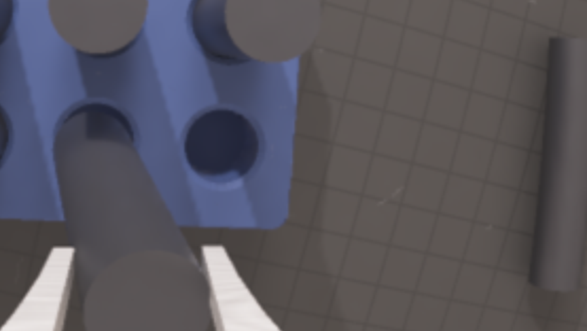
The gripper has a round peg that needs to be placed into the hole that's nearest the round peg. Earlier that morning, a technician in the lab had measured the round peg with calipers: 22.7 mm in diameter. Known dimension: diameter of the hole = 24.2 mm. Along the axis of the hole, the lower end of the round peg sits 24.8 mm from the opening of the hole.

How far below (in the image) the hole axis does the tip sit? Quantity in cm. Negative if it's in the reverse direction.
-0.06
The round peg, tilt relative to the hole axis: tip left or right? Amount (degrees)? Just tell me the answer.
Left, 7 degrees
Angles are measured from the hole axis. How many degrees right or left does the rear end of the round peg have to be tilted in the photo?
7° left.
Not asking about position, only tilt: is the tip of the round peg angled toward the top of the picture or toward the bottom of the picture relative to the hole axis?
Up
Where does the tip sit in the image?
(91, 150)
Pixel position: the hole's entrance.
(96, 141)
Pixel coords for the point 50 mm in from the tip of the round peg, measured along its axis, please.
(112, 210)
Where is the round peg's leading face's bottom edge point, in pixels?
(91, 187)
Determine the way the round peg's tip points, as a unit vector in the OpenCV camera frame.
[-0.19, -0.30, 0.94]
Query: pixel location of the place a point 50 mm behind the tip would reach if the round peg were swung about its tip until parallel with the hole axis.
(86, 179)
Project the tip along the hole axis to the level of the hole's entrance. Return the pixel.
(93, 139)
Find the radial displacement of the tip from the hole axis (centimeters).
0.09 cm
